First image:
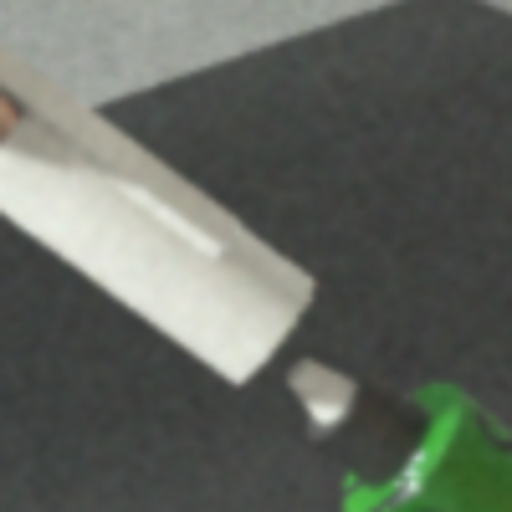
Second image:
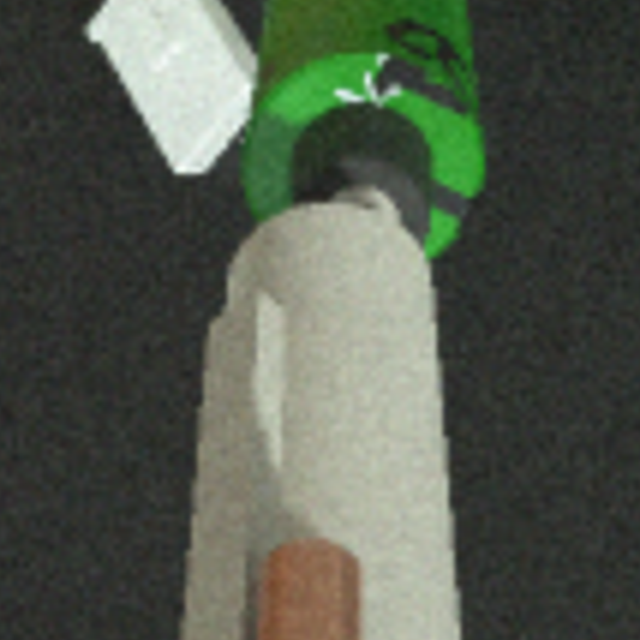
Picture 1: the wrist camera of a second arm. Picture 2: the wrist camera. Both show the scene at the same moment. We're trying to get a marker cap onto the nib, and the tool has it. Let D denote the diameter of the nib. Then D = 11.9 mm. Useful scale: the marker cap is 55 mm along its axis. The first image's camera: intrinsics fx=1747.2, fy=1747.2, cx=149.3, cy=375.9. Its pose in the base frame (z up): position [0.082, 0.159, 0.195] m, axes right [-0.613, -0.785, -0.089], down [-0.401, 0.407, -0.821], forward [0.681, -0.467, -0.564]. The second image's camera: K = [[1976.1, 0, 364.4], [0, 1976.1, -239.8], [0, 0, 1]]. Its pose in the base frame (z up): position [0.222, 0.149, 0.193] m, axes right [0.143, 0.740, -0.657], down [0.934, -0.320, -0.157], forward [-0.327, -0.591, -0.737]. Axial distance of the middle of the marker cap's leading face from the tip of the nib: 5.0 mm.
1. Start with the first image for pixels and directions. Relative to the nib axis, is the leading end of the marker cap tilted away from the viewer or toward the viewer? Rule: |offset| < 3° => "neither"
toward

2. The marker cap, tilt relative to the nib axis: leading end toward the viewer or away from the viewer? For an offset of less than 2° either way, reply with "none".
toward

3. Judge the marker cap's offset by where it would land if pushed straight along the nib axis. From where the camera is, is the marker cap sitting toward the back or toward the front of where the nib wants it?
front

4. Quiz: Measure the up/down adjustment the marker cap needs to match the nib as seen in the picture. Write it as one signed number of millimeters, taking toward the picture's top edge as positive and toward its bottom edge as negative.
-2.0 mm

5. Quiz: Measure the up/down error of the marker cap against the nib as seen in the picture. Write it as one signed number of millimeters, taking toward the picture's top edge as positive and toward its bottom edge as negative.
+2.0 mm
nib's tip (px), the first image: (296, 371)
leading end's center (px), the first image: (276, 333)
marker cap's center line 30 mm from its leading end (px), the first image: (64, 176)
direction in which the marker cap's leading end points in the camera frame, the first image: [0.80, 0.59, 0.10]
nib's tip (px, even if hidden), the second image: (359, 261)
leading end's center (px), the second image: (329, 286)
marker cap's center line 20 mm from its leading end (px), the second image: (330, 488)
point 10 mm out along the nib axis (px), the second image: (357, 330)
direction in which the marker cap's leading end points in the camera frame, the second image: [-0.02, -0.38, 0.92]
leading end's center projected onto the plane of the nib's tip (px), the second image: (331, 253)
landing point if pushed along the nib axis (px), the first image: (309, 358)
